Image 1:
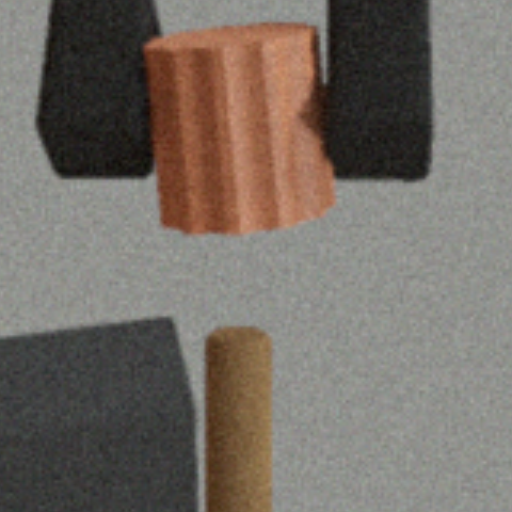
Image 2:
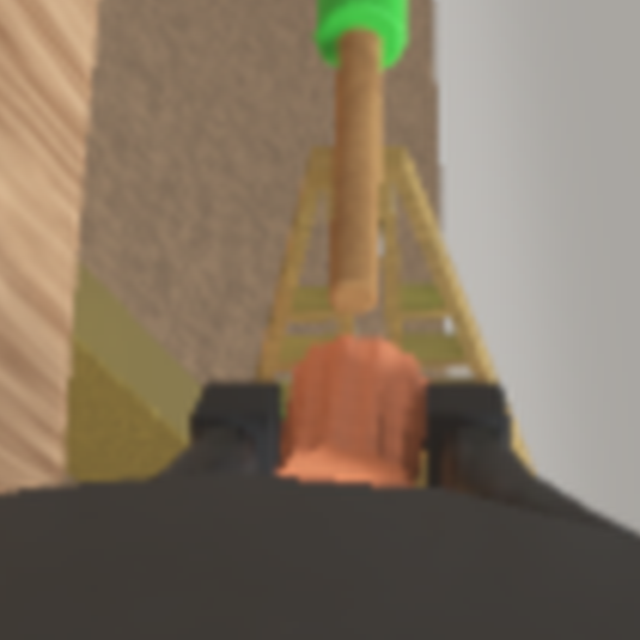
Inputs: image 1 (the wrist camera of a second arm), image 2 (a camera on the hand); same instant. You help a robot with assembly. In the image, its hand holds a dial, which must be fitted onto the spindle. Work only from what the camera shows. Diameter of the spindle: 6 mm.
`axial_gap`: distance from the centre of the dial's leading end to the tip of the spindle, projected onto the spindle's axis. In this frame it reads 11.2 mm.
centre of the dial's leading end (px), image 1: [248, 212]
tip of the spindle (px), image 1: [237, 334]
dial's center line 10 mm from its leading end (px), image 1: [237, 100]
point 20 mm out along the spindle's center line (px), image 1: [236, 110]
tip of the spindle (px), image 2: [352, 301]
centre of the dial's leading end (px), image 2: [360, 381]
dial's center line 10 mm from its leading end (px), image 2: [351, 449]
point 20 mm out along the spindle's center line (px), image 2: [349, 432]
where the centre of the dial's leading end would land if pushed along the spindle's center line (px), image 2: [362, 309]
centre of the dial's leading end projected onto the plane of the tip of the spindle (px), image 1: [248, 339]

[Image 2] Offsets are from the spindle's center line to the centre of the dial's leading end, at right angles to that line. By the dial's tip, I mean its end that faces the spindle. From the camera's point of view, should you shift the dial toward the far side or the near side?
The near side

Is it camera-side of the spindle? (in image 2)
No.

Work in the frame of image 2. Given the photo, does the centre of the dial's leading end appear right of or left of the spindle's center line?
right

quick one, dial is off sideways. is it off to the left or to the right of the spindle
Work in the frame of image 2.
to the right

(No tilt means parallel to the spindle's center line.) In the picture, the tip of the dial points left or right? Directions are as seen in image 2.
right

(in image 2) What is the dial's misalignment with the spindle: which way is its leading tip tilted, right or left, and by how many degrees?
Right, 5.4 degrees
